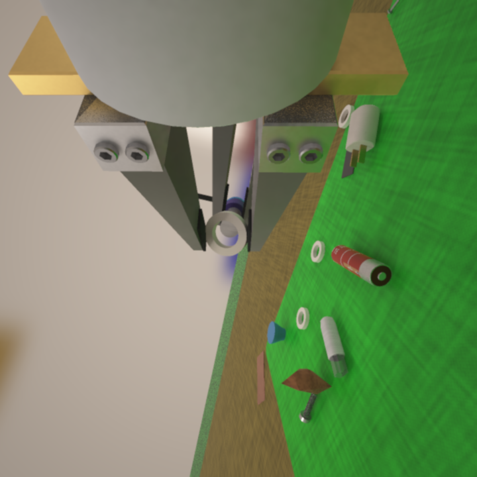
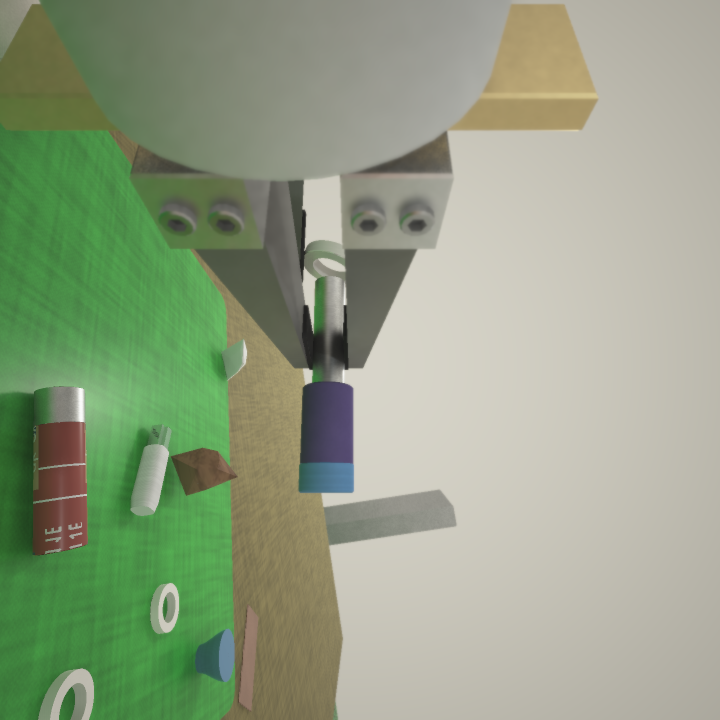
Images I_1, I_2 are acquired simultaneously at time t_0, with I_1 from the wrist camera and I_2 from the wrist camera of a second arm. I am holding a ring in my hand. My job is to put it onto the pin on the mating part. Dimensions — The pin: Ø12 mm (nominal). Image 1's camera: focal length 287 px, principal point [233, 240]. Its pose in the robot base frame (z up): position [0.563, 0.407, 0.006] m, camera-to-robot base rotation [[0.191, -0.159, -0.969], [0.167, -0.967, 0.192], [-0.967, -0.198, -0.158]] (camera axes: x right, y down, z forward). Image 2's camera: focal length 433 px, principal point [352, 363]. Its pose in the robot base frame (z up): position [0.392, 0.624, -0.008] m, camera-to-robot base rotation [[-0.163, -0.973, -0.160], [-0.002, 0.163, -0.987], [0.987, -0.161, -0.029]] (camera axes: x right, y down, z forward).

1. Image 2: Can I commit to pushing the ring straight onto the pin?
No. Swing the ring's rear end 18° left, pivoting on its leading end. Move the ring 1.5 mm closer to the camera. Then push it straight on.
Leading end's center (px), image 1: [228, 232]
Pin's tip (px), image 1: [229, 227]
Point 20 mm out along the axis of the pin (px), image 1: [227, 235]
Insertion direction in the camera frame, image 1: [0.05, -0.26, 0.96]
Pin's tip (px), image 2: [329, 283]
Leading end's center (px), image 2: [331, 270]
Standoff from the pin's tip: 6.7 mm
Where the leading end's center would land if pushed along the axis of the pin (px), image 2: [331, 285]
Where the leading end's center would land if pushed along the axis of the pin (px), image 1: [228, 230]
